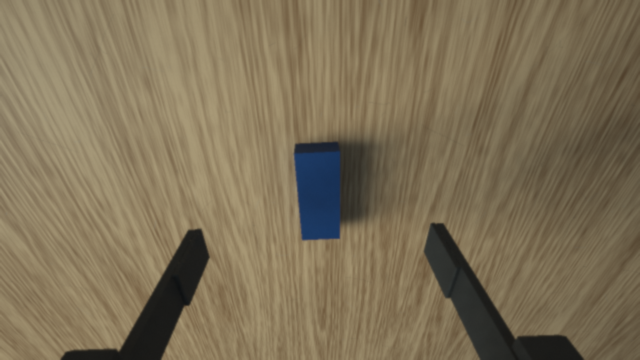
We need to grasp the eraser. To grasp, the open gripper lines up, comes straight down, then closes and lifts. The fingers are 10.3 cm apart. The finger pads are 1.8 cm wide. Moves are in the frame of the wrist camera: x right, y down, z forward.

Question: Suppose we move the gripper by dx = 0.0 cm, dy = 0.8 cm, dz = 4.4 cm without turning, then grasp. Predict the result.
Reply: It's held firmly, and lifts cleanly.
